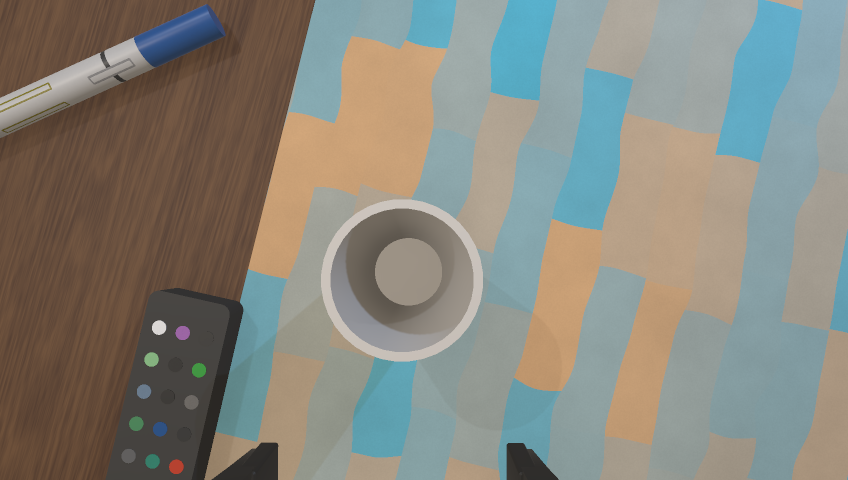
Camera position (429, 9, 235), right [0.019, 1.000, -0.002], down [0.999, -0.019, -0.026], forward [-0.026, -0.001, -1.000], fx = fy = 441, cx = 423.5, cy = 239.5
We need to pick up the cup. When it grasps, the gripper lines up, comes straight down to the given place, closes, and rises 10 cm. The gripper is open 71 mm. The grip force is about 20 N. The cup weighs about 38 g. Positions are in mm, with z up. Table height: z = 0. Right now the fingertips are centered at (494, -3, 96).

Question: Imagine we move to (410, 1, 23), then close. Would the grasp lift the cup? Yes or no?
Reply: No
